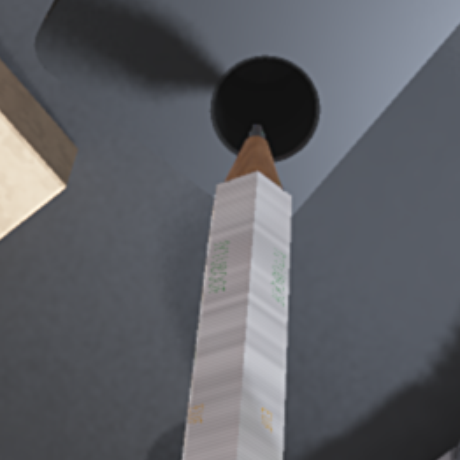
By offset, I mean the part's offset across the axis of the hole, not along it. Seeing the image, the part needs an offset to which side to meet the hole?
The right
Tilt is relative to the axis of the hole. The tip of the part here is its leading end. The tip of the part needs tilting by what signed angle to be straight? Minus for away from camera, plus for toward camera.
-9°
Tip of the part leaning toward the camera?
Yes
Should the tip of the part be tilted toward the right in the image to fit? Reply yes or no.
no
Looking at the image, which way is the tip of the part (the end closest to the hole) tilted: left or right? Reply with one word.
right
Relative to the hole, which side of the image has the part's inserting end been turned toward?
Right
